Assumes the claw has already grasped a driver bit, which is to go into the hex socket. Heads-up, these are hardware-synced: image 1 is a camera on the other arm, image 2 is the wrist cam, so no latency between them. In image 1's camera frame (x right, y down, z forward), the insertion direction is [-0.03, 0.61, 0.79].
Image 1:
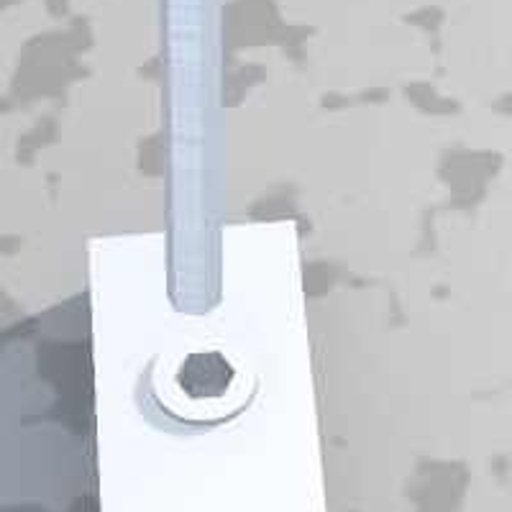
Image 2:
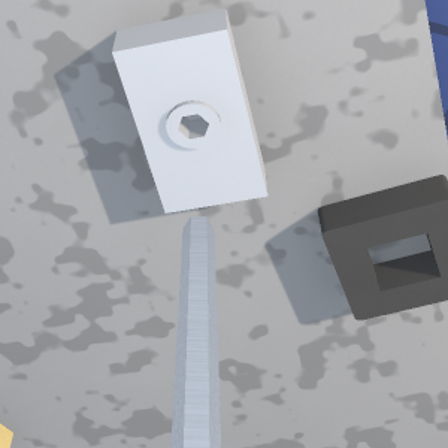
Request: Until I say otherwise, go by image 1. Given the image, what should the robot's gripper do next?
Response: Swing the driver bit's tail end 4° left and 14° towards the camera, pivoting on its tip. Turn it 14° counterclockwise, as seen from its tail end. Shift the driver bit 5.7 mm away from the camera. Then slide it straight in.

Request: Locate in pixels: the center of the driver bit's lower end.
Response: x=194, y=300

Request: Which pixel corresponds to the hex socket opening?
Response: x=204, y=375

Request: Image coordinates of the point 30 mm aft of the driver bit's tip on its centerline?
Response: x=190, y=51

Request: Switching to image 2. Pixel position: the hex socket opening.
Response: x=193, y=126

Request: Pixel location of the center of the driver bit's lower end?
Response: x=198, y=228

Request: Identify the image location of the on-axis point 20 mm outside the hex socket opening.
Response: x=191, y=193

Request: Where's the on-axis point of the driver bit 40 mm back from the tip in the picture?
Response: x=196, y=388

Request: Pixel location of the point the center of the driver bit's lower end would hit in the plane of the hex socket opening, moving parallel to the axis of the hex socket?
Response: x=200, y=149

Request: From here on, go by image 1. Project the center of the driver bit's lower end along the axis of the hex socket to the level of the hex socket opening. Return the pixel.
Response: x=208, y=421
